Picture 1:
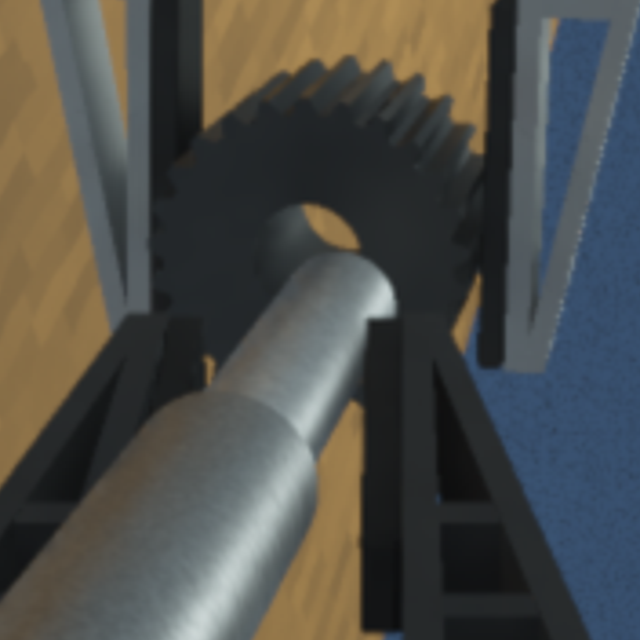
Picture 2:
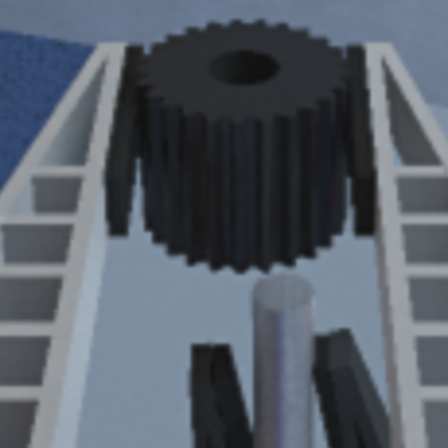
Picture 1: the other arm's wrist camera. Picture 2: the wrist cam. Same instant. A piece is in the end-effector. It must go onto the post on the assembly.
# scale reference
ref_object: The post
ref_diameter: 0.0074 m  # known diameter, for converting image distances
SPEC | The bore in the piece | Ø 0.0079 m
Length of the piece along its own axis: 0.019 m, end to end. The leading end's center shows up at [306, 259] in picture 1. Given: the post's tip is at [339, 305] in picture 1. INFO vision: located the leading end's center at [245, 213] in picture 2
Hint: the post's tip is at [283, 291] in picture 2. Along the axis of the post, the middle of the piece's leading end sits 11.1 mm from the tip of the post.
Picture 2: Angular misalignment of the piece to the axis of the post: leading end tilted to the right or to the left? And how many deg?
0.0°
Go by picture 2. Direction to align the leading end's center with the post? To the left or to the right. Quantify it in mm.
4.4 mm right
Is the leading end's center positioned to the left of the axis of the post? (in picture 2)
Yes
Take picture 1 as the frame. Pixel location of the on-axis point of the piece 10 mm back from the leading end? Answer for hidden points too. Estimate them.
[331, 227]
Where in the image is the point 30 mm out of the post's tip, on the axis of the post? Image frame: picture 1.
[404, 206]
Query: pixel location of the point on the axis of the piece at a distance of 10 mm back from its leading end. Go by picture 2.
[244, 139]
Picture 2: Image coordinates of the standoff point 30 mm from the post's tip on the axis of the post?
[283, 70]
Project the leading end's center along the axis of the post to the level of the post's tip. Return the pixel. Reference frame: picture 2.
[246, 292]
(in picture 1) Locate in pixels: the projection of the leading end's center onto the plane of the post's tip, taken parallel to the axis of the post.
[274, 299]
